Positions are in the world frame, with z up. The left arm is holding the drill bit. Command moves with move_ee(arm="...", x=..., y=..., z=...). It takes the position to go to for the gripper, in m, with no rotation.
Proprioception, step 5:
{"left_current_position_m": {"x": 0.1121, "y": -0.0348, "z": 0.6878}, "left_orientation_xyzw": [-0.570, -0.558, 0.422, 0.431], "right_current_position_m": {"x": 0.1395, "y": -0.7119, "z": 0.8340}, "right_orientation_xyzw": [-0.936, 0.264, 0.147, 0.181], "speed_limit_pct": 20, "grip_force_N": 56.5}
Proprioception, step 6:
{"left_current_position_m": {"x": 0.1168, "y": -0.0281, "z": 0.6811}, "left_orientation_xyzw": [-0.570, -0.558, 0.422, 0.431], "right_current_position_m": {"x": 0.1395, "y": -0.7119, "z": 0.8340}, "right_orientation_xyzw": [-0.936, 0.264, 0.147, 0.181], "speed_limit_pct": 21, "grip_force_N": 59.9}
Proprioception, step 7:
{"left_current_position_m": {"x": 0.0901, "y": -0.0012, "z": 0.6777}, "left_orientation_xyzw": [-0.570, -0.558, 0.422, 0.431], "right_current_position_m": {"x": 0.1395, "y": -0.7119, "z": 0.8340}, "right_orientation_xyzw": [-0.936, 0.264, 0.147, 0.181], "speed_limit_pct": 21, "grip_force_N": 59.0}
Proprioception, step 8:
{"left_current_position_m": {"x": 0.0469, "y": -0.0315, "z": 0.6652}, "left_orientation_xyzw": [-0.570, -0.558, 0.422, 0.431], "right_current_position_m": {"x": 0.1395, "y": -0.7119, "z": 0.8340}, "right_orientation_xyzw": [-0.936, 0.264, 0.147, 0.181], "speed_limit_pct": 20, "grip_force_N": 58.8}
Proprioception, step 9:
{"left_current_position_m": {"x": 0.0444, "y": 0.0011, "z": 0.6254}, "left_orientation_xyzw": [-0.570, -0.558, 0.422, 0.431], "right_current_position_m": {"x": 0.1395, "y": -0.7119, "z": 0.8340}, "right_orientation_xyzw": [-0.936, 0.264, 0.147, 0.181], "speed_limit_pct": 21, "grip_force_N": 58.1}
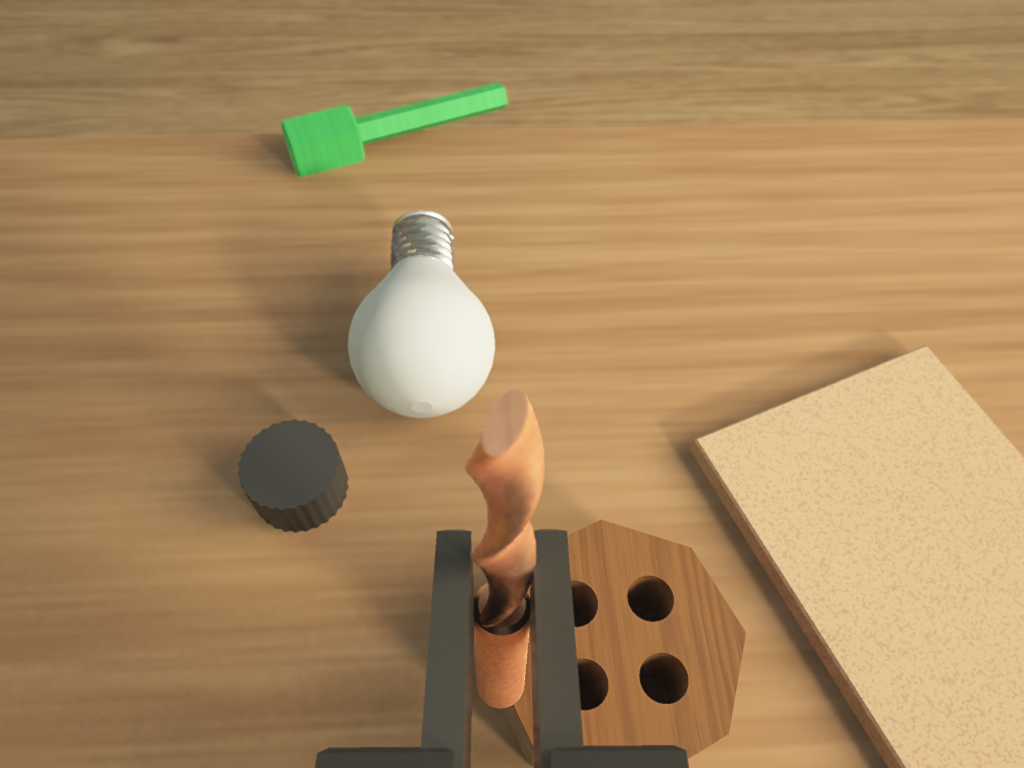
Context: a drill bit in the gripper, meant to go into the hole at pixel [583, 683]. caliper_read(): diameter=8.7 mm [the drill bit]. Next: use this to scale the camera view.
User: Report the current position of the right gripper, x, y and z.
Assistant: {"x": 0.1395, "y": -0.7119, "z": 0.8340}
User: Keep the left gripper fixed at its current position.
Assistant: move_ee(arm="left", x=0.0444, y=0.0011, z=0.6254)
